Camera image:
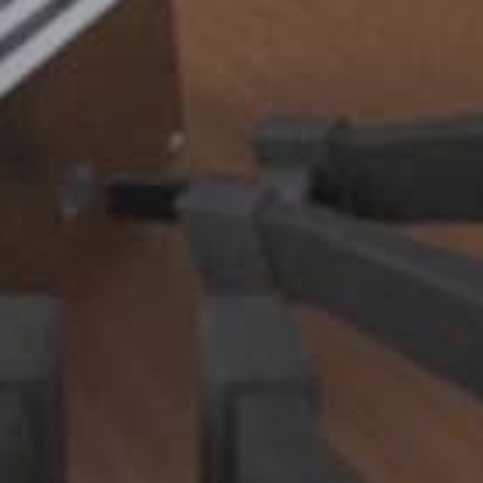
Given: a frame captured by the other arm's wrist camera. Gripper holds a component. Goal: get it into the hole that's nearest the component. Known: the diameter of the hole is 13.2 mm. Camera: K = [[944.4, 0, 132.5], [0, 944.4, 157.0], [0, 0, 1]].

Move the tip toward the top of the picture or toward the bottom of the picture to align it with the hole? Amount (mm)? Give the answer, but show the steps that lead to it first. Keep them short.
Tip at (115, 194), hole at (76, 190)
Gap along the axis ≈ 12.5 mm
Pushed straight in, it lands at (74, 179)
Its miss has a component of 9.2 px toward the top of the picture
Scale that way ≈ 4.08 px/mm
Offset = 9.2 / 4.08 = 2.3 mm
Final answer: down, 2.3 mm
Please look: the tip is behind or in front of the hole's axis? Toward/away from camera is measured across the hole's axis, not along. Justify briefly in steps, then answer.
Tip at (115, 194), hole at (76, 190)
Gap along the axis ≈ 12.5 mm
Pushed straight in, it lands at (74, 179)
Its miss has a component of 6.1 px toward the viewer
Scale that way ≈ 2.16 px/mm
Offset = 6.1 / 2.16 = 2.8 mm
Final answer: in front
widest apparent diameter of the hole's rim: 54 px
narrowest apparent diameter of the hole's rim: 28 px
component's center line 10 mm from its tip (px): (153, 197)
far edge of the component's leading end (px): (127, 198)
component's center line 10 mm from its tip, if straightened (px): (151, 207)
